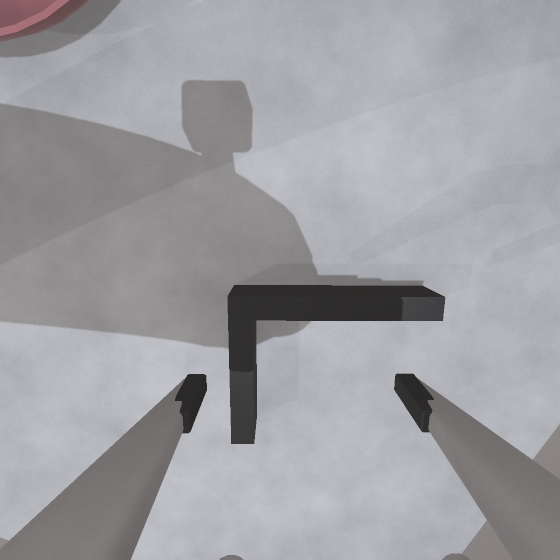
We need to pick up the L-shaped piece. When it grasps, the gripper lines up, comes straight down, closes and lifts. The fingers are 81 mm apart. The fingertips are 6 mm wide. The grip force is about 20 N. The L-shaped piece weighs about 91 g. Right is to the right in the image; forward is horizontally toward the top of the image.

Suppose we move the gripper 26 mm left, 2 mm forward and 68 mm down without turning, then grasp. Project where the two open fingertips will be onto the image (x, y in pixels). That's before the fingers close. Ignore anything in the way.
(187, 326) and (315, 326)

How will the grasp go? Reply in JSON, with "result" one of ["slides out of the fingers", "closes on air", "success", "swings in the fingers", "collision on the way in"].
{"result": "success"}

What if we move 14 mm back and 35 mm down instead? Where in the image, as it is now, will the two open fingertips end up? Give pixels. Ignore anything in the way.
(221, 374) and (370, 373)

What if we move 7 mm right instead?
(223, 382) and (410, 381)

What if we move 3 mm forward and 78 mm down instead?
(231, 319) and (354, 319)

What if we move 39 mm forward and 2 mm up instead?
(201, 295) and (402, 295)

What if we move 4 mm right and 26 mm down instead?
(225, 357) and (384, 356)

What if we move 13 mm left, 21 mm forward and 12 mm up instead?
(164, 346) and (374, 345)

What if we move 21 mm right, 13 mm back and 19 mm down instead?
(258, 387) and (421, 387)

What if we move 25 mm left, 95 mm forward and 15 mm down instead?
(144, 157) and (338, 157)
